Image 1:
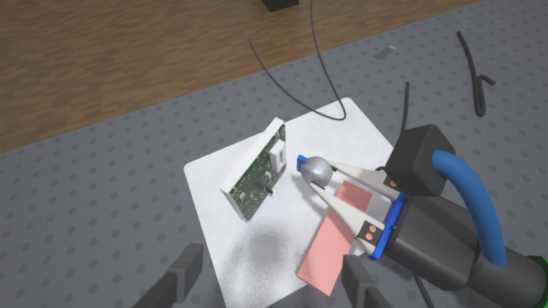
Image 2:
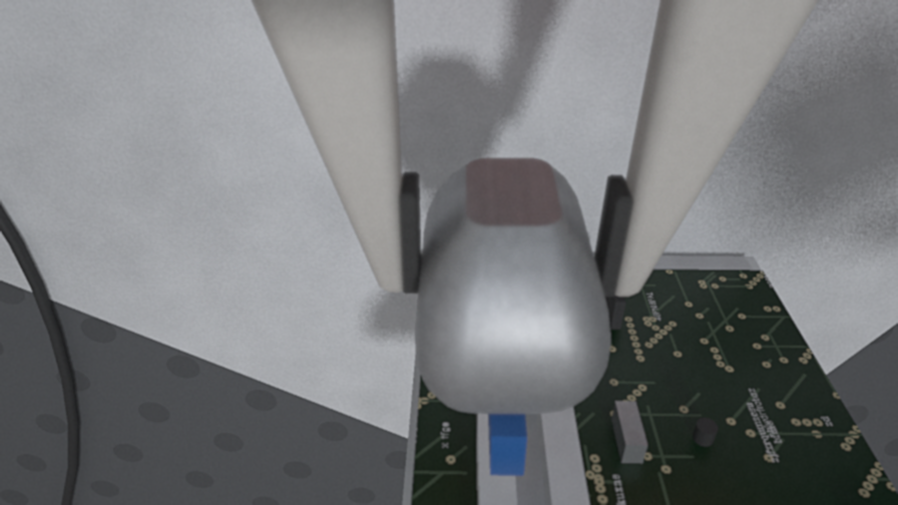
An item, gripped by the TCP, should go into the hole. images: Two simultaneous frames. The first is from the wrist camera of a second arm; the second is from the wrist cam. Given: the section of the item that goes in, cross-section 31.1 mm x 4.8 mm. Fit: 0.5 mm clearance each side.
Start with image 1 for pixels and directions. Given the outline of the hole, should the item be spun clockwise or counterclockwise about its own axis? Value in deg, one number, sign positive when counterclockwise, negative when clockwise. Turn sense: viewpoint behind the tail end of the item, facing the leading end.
0
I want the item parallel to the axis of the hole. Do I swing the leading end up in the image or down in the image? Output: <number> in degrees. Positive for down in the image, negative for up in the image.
-1
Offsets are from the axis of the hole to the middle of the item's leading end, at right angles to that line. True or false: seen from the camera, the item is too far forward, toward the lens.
False
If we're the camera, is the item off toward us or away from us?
away from us
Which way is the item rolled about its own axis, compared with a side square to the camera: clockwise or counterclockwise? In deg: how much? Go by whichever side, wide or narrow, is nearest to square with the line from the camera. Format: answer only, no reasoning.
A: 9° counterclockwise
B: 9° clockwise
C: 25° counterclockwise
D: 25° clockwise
D
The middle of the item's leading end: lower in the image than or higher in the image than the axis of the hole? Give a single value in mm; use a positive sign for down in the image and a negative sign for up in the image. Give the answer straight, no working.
-5
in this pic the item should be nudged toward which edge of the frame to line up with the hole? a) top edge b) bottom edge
b
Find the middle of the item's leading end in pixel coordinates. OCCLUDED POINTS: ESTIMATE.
(297, 162)
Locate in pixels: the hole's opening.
(281, 158)
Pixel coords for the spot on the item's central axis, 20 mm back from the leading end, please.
(314, 171)
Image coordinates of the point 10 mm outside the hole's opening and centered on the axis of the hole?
(289, 163)
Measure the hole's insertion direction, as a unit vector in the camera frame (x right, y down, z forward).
[-0.83, -0.46, 0.31]
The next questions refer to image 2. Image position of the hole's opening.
(531, 466)
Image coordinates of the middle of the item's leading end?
(501, 395)
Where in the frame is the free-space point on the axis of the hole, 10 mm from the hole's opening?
(535, 430)
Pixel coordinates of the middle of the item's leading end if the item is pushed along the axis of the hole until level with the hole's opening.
(497, 461)
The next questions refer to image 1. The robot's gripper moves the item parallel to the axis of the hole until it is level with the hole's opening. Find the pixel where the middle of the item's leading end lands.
(284, 155)
